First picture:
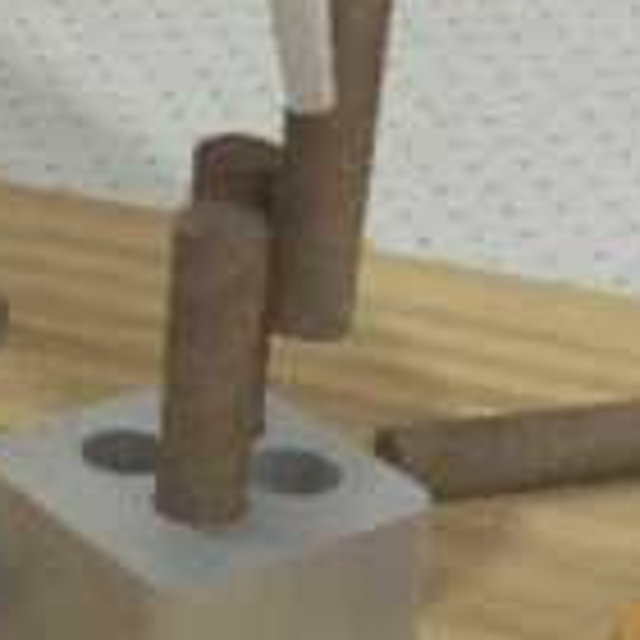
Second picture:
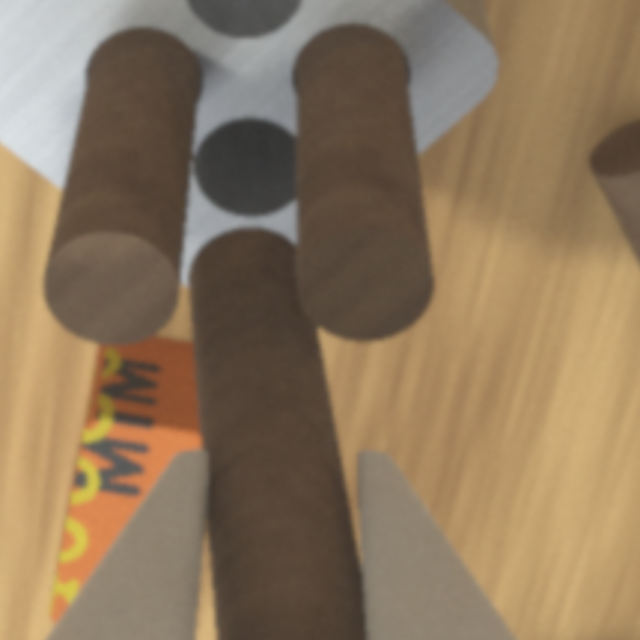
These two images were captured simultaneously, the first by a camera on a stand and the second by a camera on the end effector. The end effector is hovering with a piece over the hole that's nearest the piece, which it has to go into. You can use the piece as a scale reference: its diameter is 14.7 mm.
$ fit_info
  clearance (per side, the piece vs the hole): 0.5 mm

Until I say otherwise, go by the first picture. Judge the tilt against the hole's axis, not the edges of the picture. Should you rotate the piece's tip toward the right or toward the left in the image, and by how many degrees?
Toward the right, 2°
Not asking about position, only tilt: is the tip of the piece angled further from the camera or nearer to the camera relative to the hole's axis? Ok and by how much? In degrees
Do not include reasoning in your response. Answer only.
nearer, 5°
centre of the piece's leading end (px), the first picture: (305, 325)
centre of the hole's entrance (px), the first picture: (293, 472)
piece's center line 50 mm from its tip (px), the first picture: (341, 28)
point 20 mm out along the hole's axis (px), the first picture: (302, 363)
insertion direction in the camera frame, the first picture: [-0.02, 0.92, 0.40]
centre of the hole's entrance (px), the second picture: (250, 168)
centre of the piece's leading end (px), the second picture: (247, 276)
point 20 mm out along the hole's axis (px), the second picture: (247, 246)
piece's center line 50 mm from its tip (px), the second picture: (285, 566)
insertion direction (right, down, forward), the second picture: [0.01, -0.51, 0.86]
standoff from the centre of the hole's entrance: 26.8 mm
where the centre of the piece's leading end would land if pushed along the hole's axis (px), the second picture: (251, 168)
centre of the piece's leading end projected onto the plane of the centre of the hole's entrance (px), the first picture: (293, 471)
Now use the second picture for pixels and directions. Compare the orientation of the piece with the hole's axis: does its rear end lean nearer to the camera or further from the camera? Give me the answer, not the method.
further
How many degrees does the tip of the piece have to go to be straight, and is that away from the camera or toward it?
2°, away from the camera
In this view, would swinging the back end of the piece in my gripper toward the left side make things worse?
No
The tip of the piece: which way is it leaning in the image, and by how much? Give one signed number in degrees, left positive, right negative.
5°
